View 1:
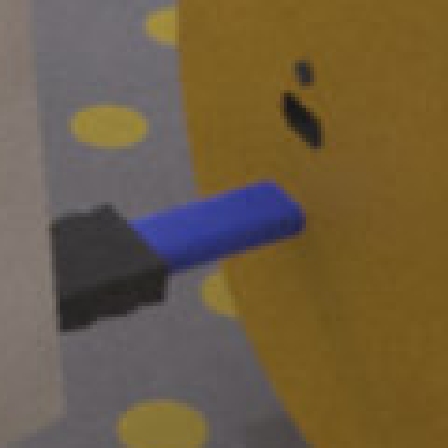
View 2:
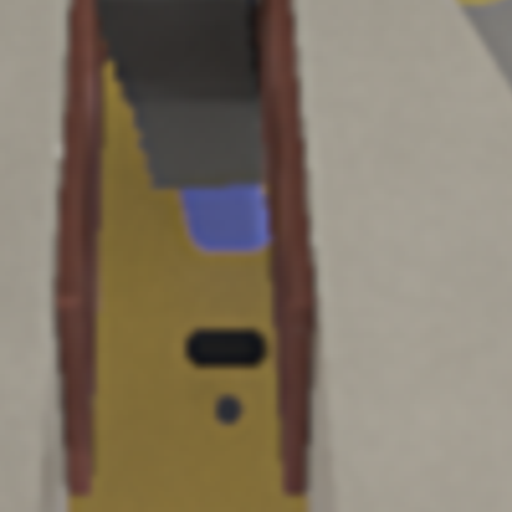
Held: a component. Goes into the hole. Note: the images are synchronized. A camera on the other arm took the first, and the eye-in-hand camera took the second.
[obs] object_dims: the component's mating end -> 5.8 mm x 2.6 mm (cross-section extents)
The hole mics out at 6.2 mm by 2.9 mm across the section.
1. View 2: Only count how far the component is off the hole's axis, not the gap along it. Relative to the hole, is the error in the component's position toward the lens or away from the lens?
Away from the lens

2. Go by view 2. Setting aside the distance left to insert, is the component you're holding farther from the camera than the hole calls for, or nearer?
Farther

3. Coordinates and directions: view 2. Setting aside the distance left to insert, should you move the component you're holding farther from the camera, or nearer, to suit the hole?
Nearer

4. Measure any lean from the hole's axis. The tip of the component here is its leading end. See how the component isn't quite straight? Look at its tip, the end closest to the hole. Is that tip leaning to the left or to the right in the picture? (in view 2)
Right

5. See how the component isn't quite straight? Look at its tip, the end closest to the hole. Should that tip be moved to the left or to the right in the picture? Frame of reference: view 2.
Left

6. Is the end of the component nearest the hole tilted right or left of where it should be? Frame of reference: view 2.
right

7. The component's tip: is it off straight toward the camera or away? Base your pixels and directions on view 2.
Away, by 3°.

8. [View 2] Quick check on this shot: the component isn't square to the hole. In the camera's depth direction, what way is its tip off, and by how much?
Away from the camera, 3°

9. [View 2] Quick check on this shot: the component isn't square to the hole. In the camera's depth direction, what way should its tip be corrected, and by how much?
Toward the camera, 3°
